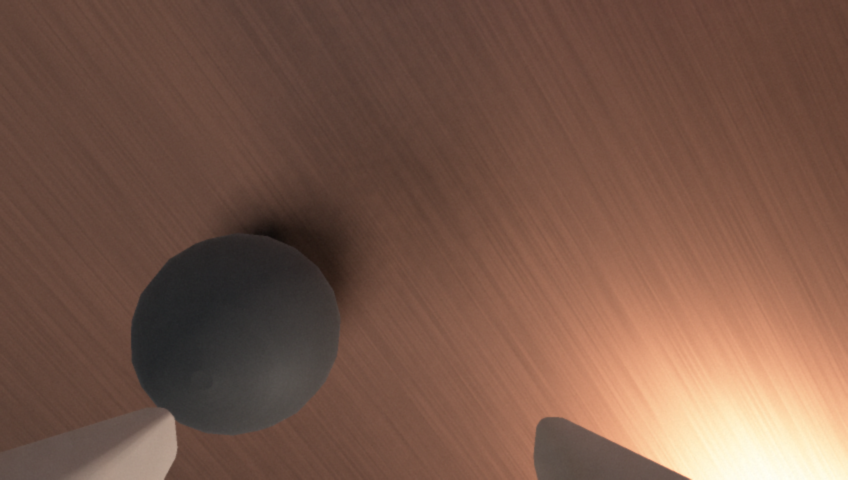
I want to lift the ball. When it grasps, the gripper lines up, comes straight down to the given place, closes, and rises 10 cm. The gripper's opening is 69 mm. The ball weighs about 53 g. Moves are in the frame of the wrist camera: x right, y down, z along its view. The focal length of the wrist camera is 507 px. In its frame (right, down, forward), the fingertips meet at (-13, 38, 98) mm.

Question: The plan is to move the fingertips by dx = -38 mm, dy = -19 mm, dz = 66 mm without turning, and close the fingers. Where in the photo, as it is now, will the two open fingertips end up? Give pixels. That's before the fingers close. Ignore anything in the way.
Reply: (159, 294) and (374, 300)

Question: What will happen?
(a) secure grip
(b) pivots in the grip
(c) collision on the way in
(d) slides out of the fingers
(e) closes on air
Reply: a
